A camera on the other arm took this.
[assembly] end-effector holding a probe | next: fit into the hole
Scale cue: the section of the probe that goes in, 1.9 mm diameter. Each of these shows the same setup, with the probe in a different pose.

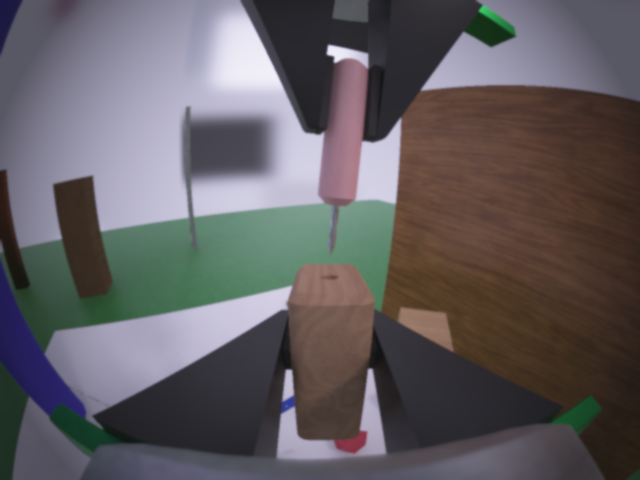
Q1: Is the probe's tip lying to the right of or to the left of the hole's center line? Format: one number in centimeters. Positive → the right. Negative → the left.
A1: 0.0

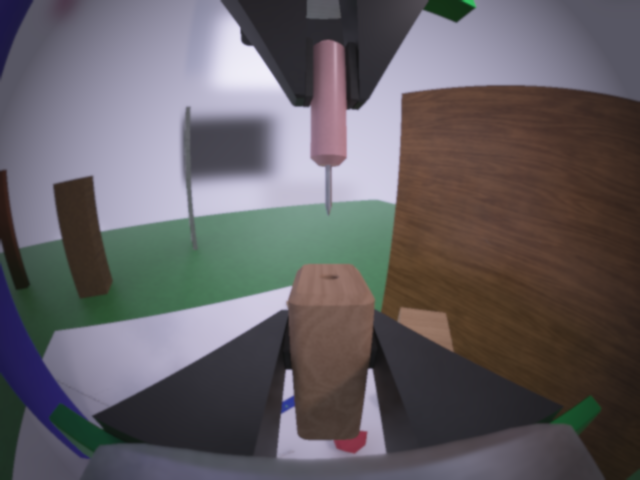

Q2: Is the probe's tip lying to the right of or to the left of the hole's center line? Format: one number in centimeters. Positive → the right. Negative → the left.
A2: 0.0

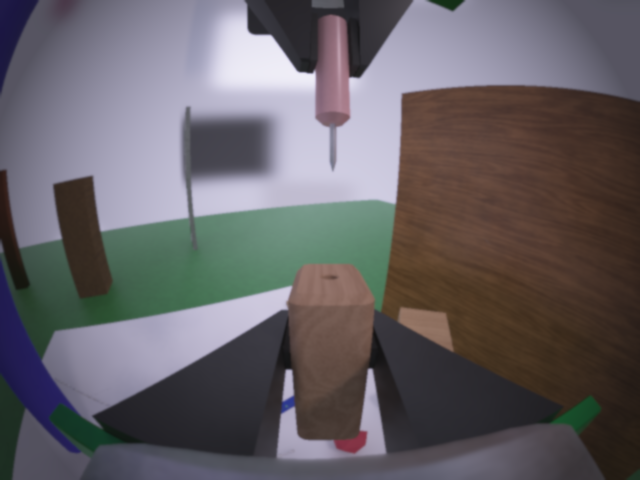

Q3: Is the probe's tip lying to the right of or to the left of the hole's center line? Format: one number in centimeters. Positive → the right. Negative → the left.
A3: +0.1

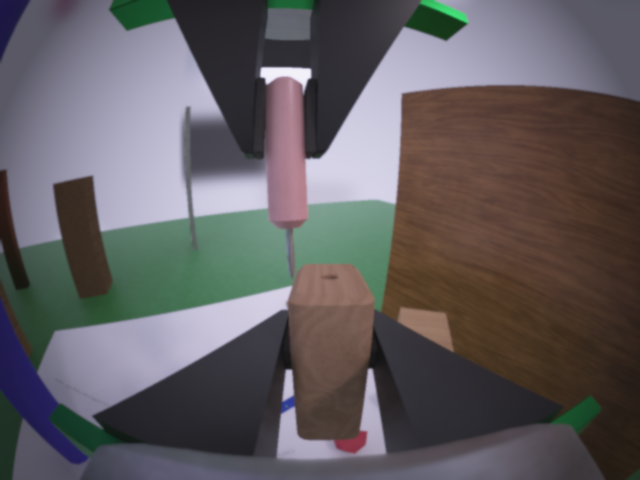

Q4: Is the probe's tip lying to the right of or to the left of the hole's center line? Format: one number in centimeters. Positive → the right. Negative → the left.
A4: -1.0

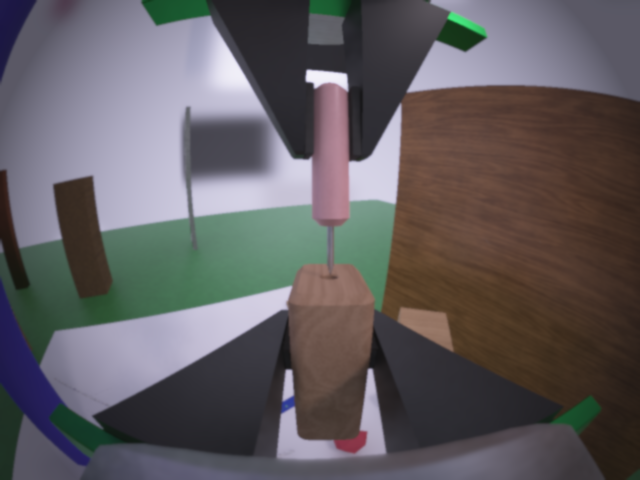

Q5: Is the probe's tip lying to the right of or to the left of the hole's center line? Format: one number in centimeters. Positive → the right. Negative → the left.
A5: 0.0

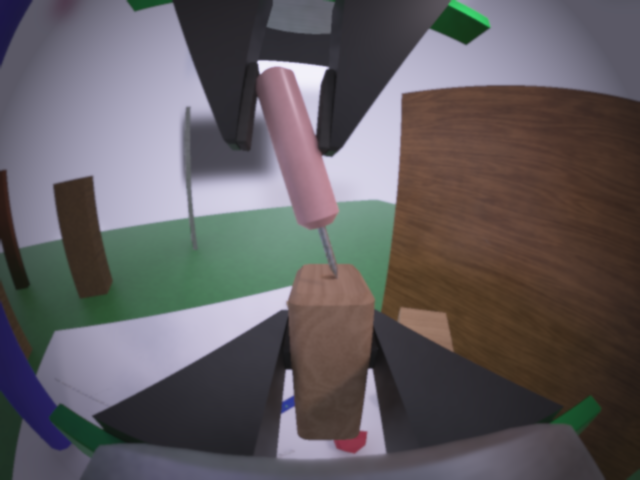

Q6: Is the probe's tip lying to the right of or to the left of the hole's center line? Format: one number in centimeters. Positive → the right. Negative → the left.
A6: +0.2

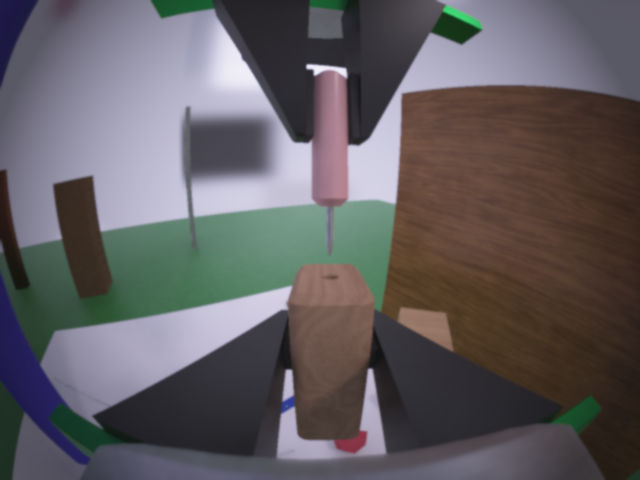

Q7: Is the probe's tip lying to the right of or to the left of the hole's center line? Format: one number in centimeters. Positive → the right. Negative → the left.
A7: 0.0
